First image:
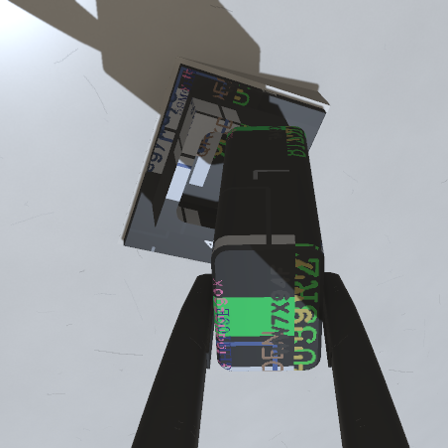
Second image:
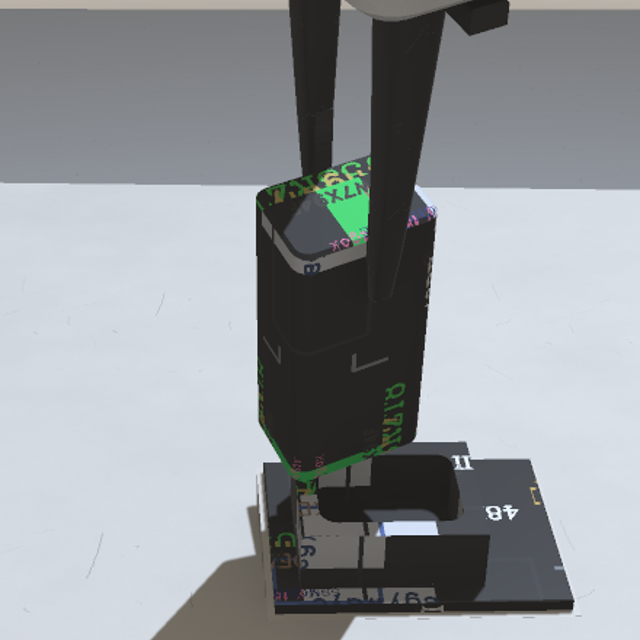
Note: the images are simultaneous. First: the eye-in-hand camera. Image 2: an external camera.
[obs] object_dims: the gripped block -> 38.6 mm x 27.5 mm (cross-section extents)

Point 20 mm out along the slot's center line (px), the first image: (232, 212)
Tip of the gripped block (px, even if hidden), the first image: (266, 177)
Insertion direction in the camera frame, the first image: [-0.21, -0.61, 0.76]
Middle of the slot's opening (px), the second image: (387, 487)
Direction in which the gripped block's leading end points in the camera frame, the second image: [0.04, 0.74, 0.67]
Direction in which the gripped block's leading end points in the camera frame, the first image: [-0.01, -0.53, 0.85]
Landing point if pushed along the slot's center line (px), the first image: (259, 159)
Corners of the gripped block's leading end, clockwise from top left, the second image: (257, 417), (373, 375), (417, 439), (297, 484)
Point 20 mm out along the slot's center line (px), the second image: (390, 429)
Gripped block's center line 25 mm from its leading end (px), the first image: (267, 208)

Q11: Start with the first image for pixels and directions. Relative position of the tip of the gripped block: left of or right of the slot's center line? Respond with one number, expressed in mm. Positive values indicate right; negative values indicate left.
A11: +16

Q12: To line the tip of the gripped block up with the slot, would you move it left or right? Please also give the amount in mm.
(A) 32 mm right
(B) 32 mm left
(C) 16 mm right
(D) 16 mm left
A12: D
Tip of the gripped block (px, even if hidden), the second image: (336, 428)

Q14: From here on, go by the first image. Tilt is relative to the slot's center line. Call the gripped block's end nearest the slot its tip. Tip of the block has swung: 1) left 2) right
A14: 2

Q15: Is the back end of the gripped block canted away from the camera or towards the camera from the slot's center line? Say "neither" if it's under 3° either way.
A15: Towards
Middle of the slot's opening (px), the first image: (224, 185)
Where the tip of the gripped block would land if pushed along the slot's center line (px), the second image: (335, 466)
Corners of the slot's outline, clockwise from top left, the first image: (205, 128), (277, 149), (240, 235), (172, 219)
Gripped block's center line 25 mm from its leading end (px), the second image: (339, 368)

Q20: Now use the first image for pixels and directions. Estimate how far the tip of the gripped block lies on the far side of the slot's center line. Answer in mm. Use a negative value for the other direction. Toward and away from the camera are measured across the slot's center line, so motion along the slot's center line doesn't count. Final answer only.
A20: -5

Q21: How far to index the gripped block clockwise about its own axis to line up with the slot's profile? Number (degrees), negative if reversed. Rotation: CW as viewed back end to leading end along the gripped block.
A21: +22

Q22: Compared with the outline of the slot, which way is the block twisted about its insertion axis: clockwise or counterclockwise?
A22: It's twisted counterclockwise.
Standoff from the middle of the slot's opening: 14 mm

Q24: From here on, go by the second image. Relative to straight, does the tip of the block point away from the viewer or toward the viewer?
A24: away

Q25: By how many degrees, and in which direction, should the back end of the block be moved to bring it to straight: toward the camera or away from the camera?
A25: 13°, away from the camera

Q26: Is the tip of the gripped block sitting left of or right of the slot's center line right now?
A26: Left

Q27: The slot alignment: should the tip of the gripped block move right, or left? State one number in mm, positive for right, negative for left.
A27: +15
